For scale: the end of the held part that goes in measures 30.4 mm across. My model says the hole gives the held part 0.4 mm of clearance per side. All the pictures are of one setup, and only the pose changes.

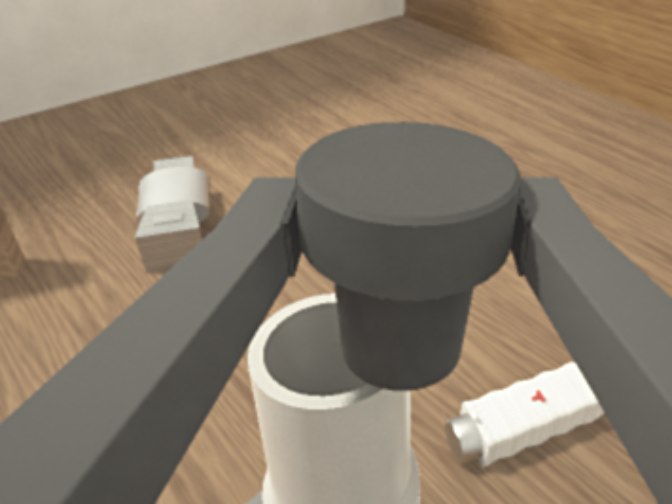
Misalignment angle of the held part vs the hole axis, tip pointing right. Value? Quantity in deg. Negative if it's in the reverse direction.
-2
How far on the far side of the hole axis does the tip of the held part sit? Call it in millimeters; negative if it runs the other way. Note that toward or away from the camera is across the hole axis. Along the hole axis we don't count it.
-6.1
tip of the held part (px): [402, 344]
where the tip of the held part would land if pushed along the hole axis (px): [402, 357]

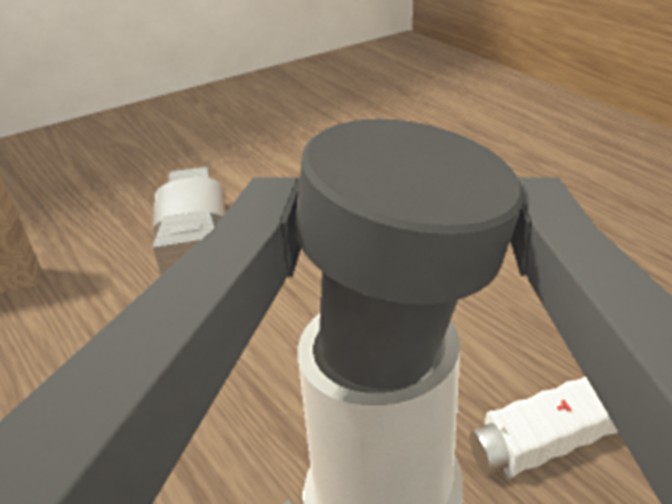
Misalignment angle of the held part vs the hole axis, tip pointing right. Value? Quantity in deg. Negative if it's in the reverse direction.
-10
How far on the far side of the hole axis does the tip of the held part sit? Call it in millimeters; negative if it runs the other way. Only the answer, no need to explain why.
-2.5
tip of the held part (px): [378, 341]
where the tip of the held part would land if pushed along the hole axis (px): [379, 350]

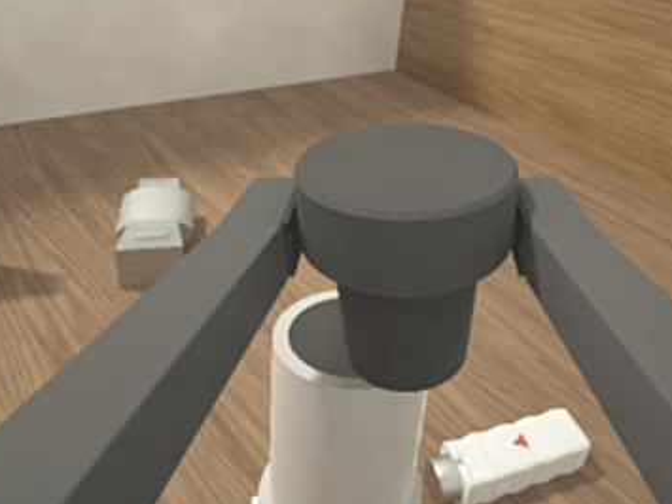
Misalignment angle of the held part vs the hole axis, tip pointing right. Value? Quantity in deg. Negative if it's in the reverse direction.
6
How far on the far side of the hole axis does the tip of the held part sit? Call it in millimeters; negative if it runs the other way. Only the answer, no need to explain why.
-5.7
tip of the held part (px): [407, 346]
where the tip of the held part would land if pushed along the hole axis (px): [406, 353]

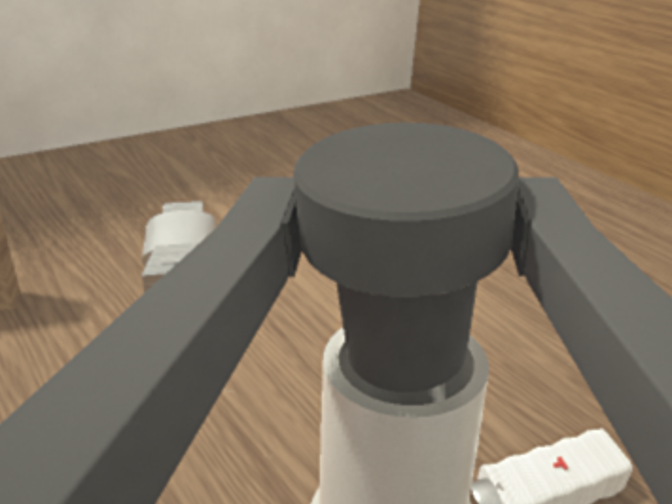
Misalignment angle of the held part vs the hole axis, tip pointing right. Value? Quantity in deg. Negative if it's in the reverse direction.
4
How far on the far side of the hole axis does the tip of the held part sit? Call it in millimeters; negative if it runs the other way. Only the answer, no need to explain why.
0.0
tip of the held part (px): [407, 346]
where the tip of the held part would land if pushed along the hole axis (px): [406, 357]

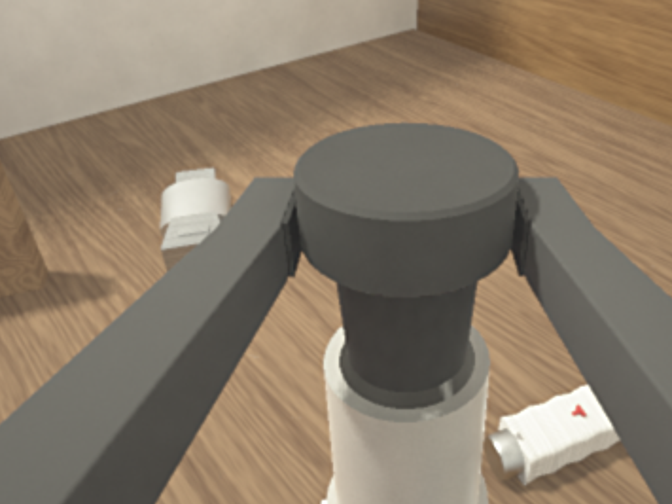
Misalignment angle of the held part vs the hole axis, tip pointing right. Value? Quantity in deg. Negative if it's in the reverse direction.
0
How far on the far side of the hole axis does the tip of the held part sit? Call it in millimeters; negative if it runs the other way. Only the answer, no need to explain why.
0.0
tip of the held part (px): [407, 346]
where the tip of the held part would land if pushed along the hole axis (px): [407, 355]

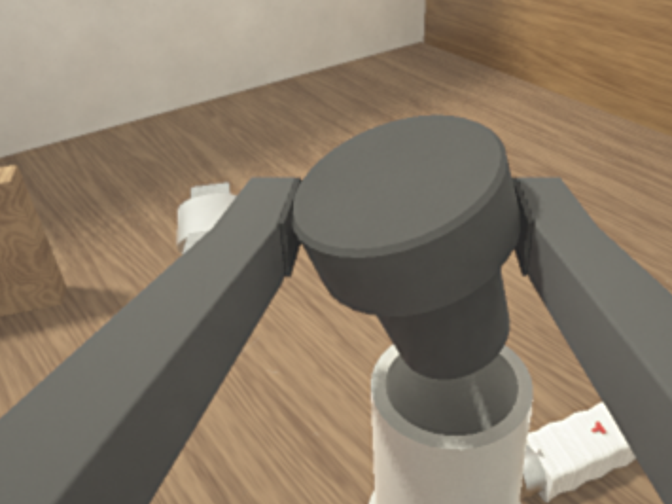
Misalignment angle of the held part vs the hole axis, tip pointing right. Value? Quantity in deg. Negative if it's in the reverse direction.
15
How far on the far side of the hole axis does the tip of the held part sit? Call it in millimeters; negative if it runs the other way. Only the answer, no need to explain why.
5.7
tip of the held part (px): [452, 328]
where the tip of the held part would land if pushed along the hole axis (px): [451, 363]

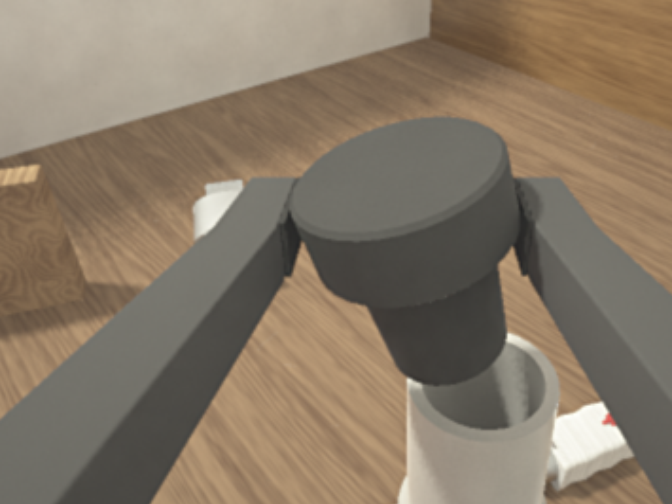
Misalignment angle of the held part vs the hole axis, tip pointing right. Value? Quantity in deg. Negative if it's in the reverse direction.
14
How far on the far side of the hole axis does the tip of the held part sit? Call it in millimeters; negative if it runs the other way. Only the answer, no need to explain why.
-4.5
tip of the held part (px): [448, 336]
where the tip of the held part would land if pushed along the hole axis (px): [446, 388]
